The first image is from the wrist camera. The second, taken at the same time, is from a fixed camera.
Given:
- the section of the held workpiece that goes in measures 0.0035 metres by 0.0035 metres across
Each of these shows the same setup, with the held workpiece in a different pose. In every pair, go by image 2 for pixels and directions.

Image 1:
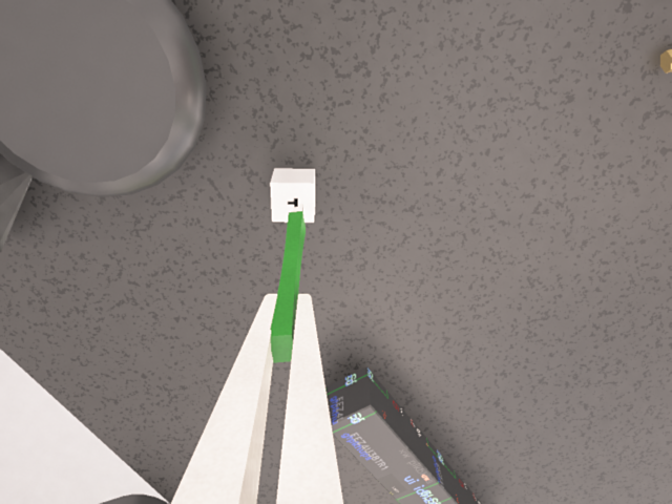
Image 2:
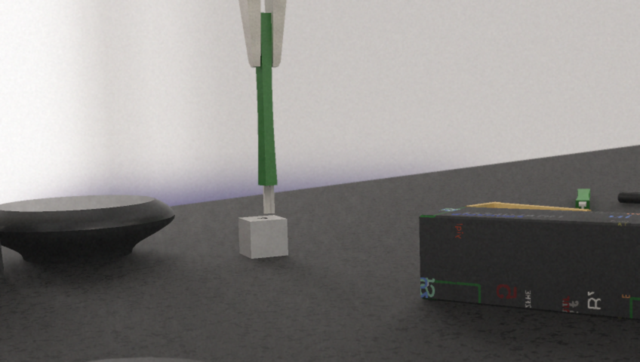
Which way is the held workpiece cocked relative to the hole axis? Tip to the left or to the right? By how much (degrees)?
0°

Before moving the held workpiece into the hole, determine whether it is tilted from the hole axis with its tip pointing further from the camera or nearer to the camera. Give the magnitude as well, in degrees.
nearer, 2°
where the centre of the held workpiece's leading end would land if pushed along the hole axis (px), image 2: [268, 218]
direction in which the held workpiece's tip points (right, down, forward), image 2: [0.03, 1.00, 0.06]

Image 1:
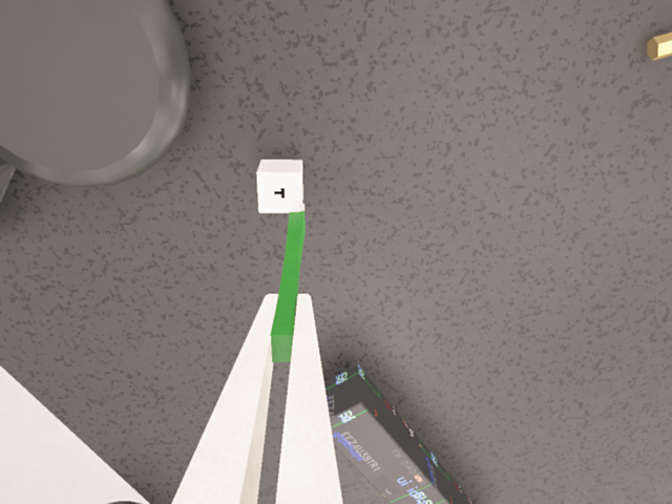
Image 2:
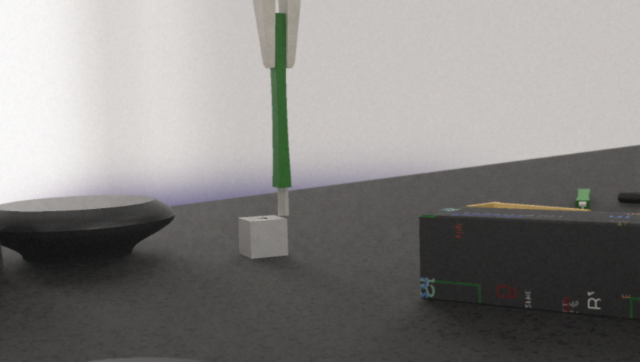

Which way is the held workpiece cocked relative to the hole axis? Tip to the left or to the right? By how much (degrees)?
0°

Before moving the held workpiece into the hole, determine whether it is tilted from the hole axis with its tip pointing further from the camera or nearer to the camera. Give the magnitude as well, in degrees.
0°
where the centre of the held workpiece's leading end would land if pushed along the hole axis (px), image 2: [283, 218]
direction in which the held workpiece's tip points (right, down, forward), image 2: [0.03, 1.00, 0.08]

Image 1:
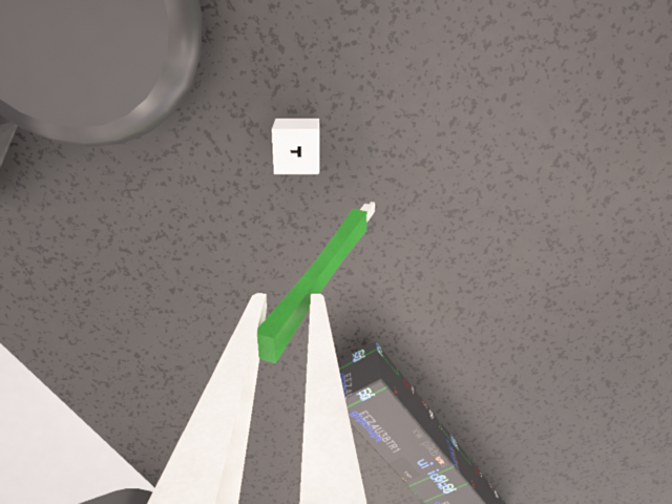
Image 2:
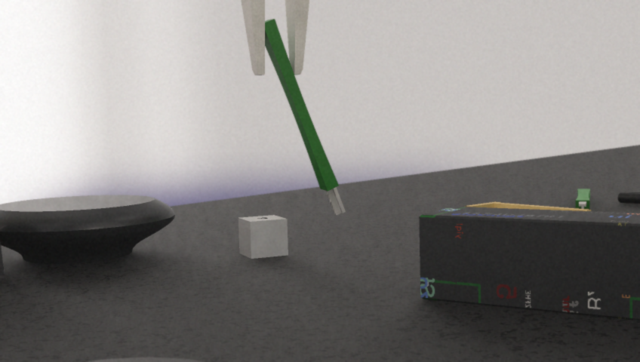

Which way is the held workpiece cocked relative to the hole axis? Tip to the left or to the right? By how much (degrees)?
right, 19°

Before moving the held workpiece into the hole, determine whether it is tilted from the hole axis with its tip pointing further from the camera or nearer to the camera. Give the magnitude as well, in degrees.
further, 11°
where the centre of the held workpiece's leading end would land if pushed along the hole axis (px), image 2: [339, 218]
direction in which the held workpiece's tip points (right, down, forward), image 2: [0.35, 0.90, 0.27]

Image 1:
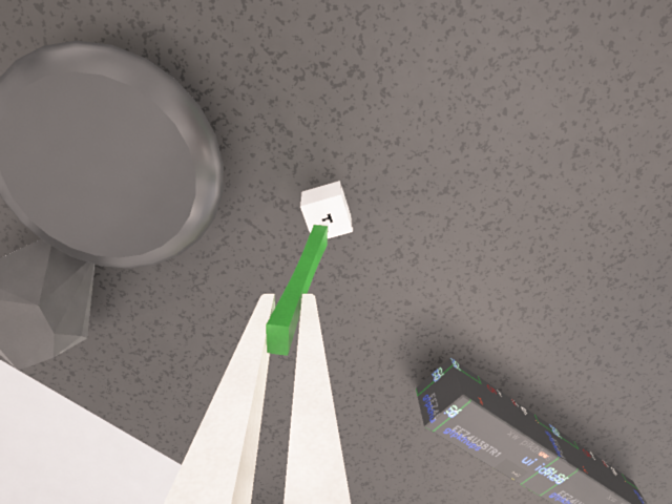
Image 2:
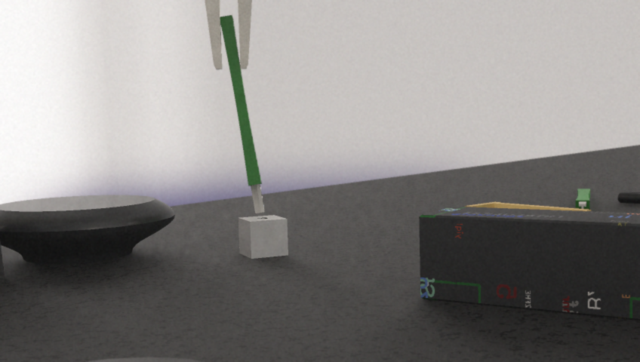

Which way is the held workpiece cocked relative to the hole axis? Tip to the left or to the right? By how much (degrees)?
right, 8°

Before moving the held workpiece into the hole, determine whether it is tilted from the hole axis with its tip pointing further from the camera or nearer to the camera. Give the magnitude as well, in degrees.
nearer, 6°
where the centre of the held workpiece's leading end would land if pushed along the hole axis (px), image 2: [260, 218]
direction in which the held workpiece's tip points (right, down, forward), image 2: [0.17, 0.99, -0.01]

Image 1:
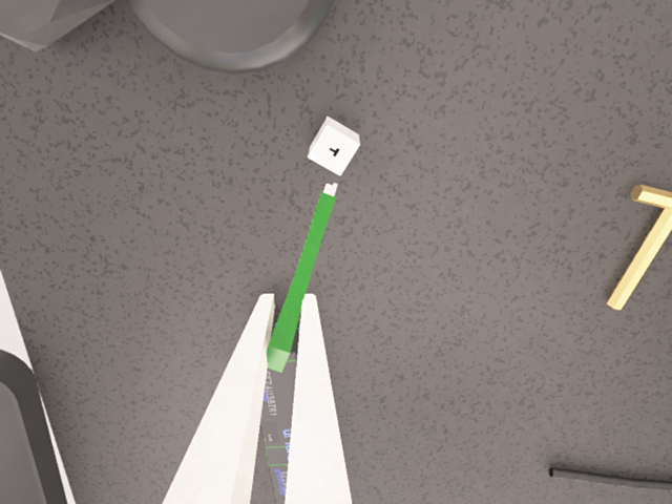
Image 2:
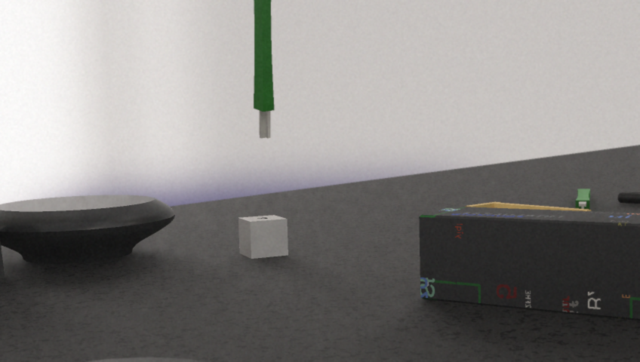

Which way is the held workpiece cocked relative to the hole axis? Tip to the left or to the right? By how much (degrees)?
left, 1°

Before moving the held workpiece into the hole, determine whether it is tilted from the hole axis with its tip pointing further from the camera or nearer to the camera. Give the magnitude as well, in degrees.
further, 12°
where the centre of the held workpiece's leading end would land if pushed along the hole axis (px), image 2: [267, 218]
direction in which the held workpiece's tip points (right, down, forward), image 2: [-0.01, 0.96, 0.29]

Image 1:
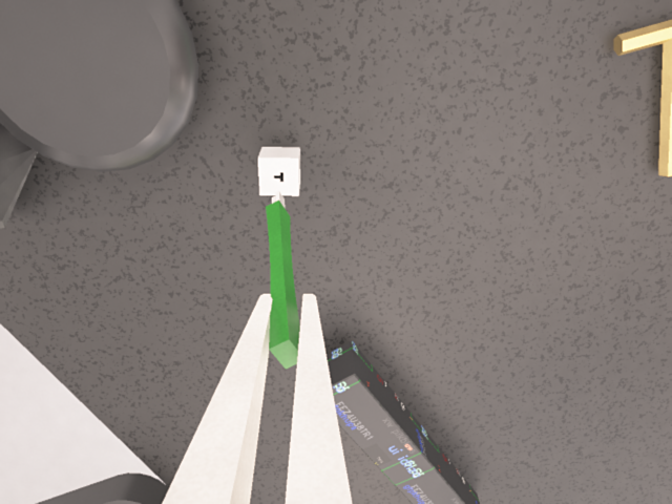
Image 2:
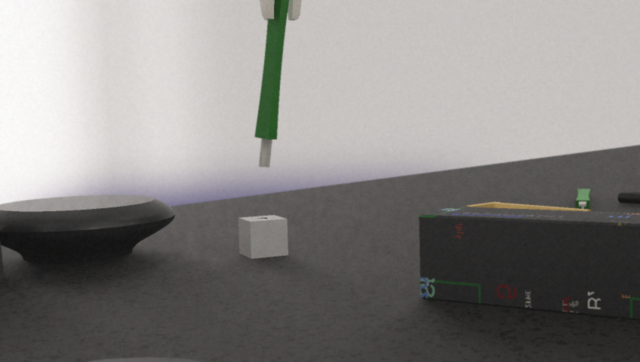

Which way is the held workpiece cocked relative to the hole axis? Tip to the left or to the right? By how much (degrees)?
left, 7°

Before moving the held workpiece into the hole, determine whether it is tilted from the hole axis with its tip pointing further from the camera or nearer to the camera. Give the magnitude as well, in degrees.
further, 2°
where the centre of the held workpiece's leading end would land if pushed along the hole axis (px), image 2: [264, 218]
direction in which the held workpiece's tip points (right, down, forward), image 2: [-0.10, 0.99, 0.12]
